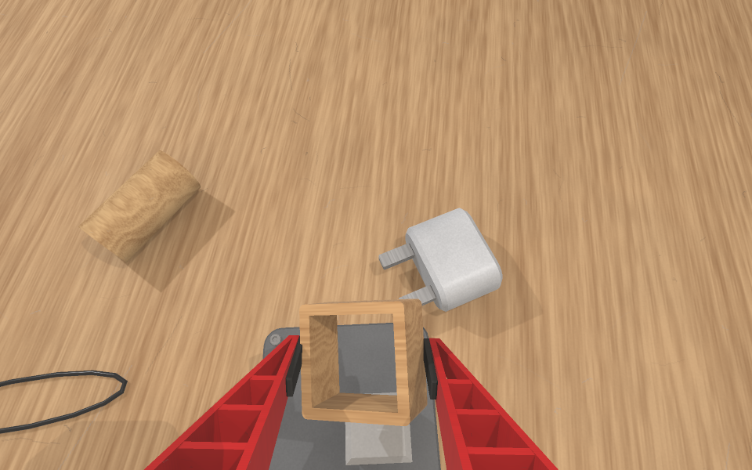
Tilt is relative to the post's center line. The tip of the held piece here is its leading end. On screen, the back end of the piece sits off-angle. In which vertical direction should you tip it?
Up
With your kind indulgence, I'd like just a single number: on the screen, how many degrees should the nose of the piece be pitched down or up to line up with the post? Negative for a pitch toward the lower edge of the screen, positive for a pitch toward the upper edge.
-18°
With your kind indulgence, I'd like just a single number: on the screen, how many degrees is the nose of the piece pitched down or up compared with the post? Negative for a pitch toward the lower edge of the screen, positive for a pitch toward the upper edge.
+18°
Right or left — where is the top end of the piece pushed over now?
It is pushed over to the left.
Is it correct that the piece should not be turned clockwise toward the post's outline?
Yes
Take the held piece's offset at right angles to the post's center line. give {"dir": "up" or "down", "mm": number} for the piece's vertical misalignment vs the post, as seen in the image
{"dir": "up", "mm": 19.8}
